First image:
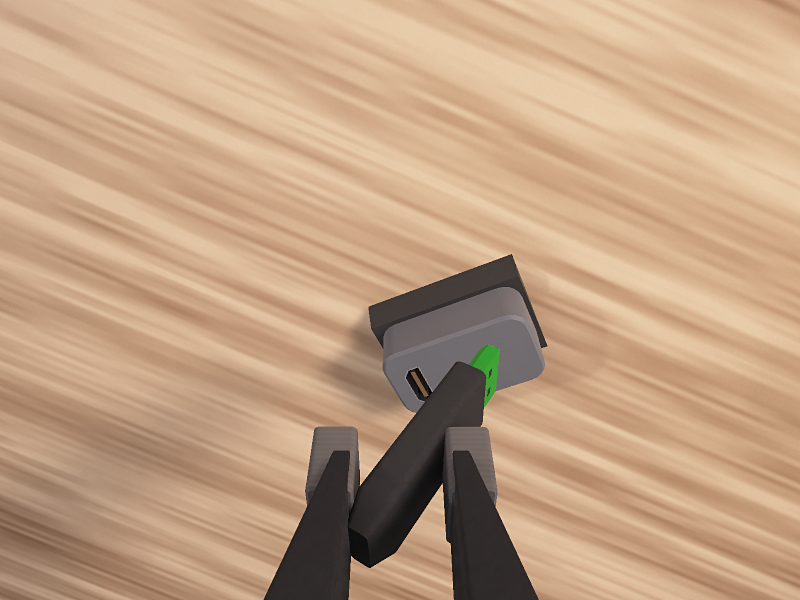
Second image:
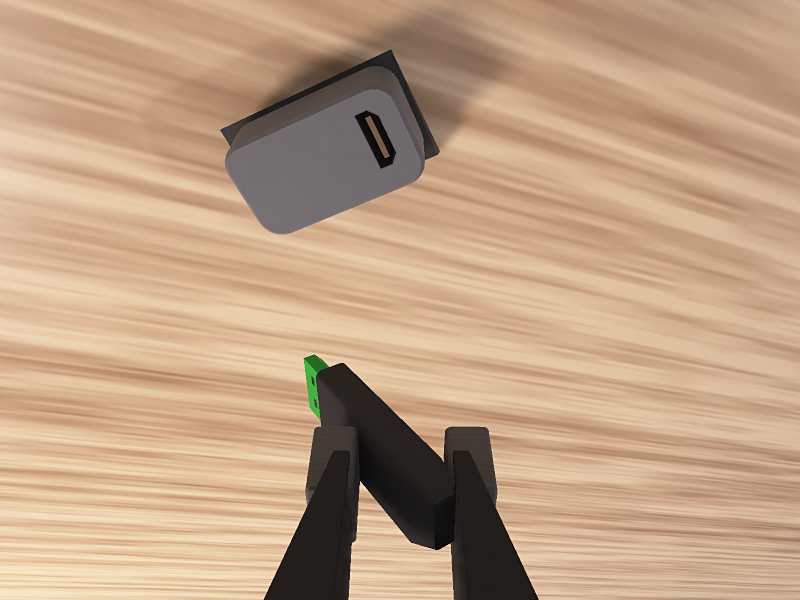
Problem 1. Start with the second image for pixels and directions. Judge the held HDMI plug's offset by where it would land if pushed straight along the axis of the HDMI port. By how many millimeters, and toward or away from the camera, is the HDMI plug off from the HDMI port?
44.2 mm away from the camera.
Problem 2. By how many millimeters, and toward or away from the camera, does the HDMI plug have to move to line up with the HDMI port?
44.2 mm toward the camera.
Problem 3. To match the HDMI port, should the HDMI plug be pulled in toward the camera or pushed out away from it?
Pulled in
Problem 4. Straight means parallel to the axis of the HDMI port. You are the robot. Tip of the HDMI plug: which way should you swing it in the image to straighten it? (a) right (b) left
a
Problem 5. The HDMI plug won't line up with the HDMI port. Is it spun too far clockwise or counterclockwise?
It's spun 24° too far clockwise.
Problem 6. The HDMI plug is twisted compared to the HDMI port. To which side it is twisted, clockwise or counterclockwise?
Clockwise
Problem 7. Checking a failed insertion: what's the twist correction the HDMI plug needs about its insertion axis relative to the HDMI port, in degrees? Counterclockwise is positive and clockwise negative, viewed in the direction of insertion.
24°
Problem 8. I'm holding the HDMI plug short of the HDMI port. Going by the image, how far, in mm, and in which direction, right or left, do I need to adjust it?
7.3 mm, right
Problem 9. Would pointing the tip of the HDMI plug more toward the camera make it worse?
No
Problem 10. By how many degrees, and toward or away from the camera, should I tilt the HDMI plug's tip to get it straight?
13 degrees, toward the camera.
